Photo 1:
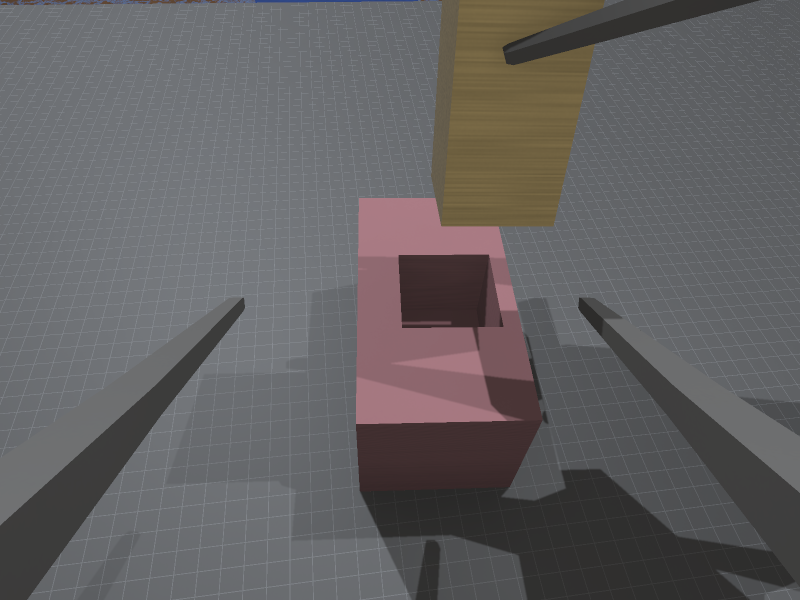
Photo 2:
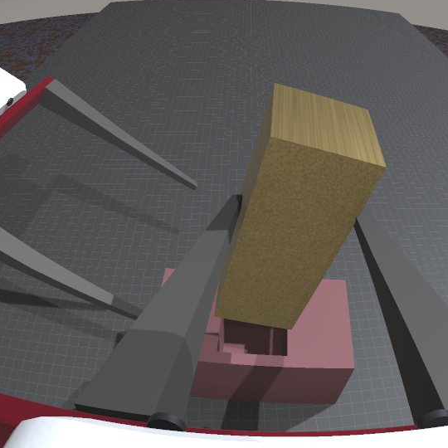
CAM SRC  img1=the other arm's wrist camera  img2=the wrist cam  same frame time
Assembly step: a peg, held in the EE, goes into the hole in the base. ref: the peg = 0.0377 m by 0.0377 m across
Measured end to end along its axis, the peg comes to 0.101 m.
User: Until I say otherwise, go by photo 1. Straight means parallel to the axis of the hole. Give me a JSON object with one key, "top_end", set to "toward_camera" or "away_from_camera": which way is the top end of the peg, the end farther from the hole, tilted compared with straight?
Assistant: {"top_end": "away_from_camera"}

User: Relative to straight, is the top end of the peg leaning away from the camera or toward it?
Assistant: It leans 11 degrees away from the camera.

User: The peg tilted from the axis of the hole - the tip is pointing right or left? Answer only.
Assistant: right

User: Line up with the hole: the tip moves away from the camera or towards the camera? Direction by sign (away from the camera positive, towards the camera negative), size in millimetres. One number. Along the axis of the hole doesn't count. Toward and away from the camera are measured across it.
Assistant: -2.5

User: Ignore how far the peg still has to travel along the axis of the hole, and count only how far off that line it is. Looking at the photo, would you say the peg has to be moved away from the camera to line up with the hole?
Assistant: No

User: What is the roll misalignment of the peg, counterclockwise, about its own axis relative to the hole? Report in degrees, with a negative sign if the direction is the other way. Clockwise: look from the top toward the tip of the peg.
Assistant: 0
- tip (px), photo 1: [488, 199]
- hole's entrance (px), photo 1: [448, 289]
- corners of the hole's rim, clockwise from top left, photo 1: [398, 254], [489, 254], [503, 326], [402, 328]
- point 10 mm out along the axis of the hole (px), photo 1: [450, 273]
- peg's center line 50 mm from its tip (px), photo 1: [508, 50]
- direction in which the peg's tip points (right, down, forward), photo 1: [-0.03, 0.78, 0.62]
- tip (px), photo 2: [255, 291]
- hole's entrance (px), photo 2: [253, 324]
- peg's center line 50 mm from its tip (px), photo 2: [283, 224]
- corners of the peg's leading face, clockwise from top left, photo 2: [222, 255], [291, 269], [291, 329], [214, 316]
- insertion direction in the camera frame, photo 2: [-0.09, 0.75, 0.66]
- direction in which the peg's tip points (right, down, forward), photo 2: [-0.29, 0.72, 0.63]
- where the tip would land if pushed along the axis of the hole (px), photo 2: [253, 337]
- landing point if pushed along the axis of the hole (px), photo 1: [470, 288]
